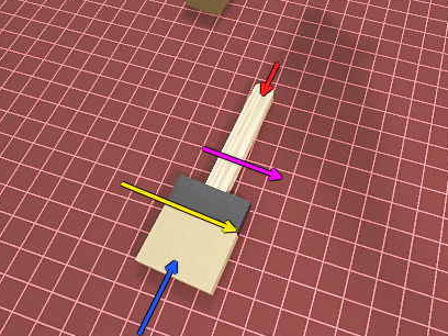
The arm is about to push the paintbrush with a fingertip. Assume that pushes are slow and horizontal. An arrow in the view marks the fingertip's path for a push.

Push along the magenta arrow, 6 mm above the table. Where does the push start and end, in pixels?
From [203, 148] to [280, 177]

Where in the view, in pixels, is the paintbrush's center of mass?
[213, 196]

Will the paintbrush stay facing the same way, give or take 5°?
No
